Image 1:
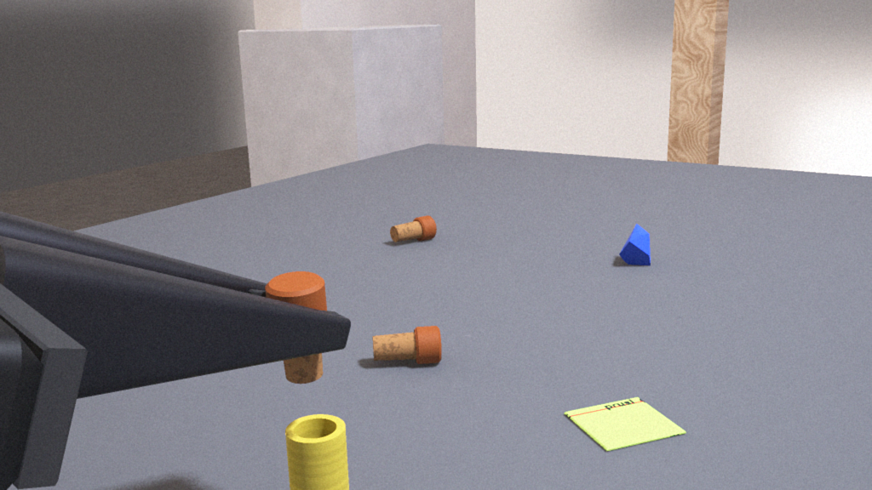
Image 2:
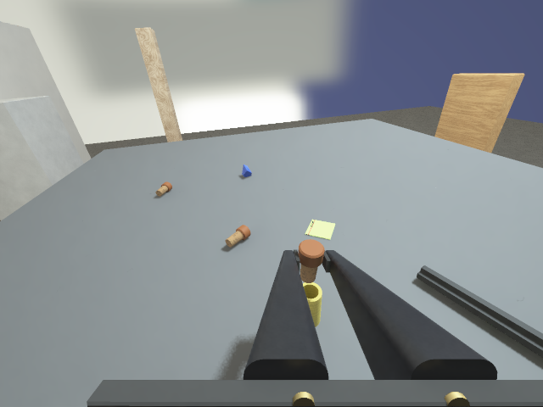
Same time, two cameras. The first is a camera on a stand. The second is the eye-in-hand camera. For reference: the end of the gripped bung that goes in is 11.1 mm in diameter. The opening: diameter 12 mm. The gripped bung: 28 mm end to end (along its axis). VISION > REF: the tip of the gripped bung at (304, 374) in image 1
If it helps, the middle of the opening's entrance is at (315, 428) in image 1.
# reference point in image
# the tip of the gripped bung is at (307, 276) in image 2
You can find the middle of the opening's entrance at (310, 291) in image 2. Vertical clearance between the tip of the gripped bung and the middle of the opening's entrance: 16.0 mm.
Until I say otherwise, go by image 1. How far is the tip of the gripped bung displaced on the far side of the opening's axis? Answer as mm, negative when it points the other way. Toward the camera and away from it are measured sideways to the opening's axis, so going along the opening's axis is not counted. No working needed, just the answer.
1

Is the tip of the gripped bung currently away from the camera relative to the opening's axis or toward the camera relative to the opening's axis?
away

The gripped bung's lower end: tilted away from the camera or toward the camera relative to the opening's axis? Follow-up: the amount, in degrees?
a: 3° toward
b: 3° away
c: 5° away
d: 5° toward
c

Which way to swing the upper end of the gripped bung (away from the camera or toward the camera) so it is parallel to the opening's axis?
away

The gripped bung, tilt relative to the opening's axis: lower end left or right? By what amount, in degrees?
right, 2°

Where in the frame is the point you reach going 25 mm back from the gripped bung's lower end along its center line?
(295, 291)

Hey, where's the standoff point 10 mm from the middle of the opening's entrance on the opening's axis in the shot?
(313, 395)

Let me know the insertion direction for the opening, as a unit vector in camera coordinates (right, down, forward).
[0.03, 0.96, 0.27]

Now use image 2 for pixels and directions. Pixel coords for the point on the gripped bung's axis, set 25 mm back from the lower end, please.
(311, 250)

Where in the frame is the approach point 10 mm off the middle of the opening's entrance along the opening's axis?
(310, 281)

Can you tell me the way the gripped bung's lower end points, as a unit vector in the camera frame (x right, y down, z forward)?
[0.01, 0.83, 0.56]

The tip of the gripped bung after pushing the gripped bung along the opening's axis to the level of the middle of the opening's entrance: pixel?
(307, 292)

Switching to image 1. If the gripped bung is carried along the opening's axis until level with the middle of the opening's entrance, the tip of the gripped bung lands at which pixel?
(308, 427)
